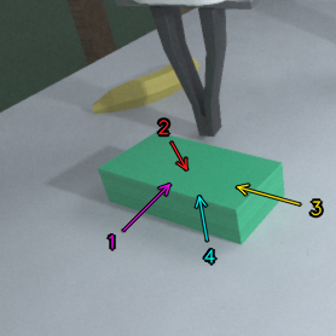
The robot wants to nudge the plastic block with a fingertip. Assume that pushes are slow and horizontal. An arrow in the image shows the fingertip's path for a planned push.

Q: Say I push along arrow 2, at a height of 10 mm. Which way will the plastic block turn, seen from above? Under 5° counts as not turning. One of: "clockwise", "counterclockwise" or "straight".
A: counterclockwise
